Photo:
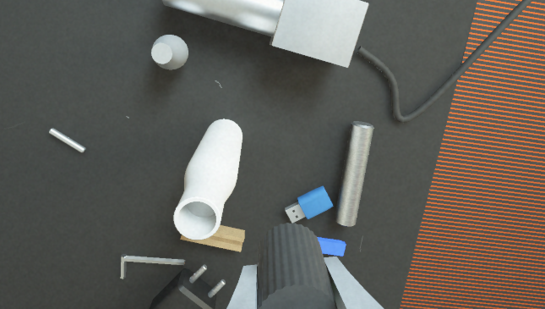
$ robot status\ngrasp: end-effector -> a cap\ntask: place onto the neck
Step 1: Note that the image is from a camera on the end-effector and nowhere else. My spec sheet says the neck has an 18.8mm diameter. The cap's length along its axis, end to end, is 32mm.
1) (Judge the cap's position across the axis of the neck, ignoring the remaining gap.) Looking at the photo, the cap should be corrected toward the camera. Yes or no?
Yes
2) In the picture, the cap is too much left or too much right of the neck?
Too much right
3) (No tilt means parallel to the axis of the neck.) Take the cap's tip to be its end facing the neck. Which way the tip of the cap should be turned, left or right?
It should be turned to the left.
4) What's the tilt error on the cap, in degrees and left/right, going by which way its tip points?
2° right
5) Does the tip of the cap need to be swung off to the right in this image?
No.
